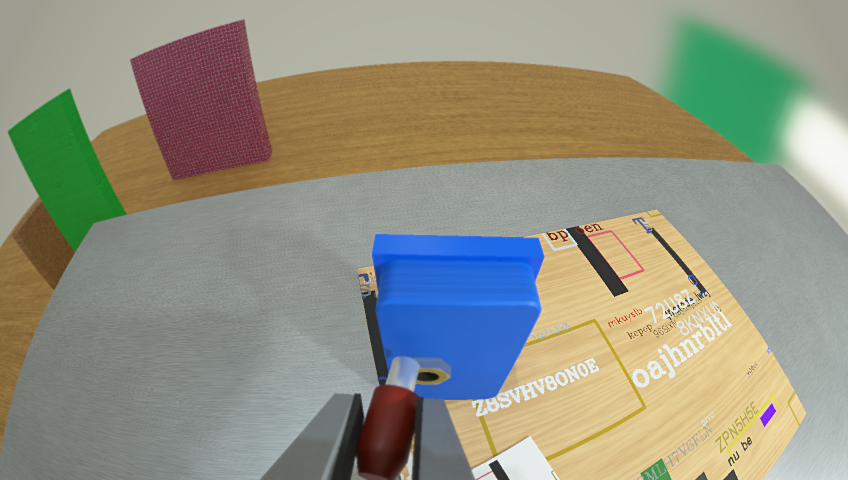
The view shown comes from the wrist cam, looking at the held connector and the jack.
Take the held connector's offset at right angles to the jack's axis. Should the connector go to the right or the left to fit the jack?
It should go to the right.
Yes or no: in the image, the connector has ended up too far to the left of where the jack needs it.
Yes
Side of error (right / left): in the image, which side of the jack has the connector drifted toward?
Left
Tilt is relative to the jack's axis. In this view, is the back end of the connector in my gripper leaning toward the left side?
Yes
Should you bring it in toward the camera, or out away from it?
Out away from it
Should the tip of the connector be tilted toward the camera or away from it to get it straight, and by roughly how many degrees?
Toward the camera, 9°
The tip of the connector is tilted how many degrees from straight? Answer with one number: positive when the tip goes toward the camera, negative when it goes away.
-9°
